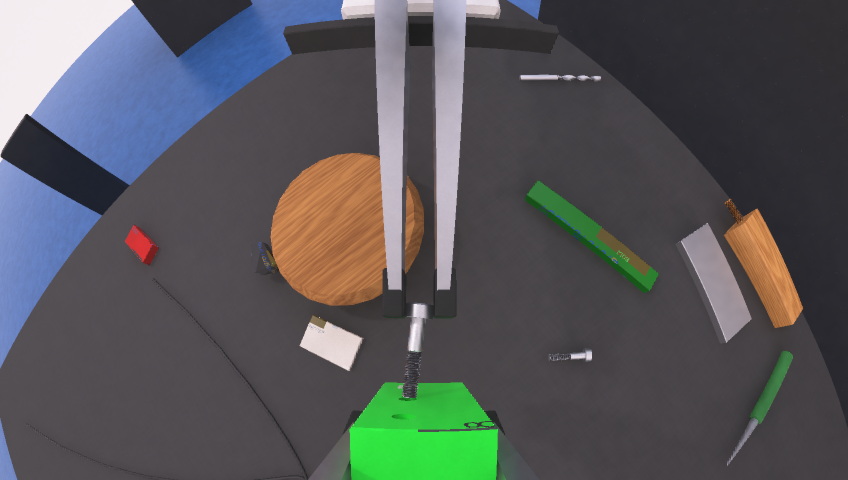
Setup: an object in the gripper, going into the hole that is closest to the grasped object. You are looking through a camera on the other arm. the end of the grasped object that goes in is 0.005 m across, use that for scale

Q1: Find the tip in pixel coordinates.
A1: (409, 397)
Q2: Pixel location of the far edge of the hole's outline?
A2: (407, 397)
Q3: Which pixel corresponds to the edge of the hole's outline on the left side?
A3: (398, 398)
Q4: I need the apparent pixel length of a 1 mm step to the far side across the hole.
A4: 0.6
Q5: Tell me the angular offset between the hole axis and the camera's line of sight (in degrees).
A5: 79 degrees
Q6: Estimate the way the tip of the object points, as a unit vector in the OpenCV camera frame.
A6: [-0.12, 0.96, -0.24]
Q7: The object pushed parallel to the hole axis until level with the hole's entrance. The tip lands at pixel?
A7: (409, 398)
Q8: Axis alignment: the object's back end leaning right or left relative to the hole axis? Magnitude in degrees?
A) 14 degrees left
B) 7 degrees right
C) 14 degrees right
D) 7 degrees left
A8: B
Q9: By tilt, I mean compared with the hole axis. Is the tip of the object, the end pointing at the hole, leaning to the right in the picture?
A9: No
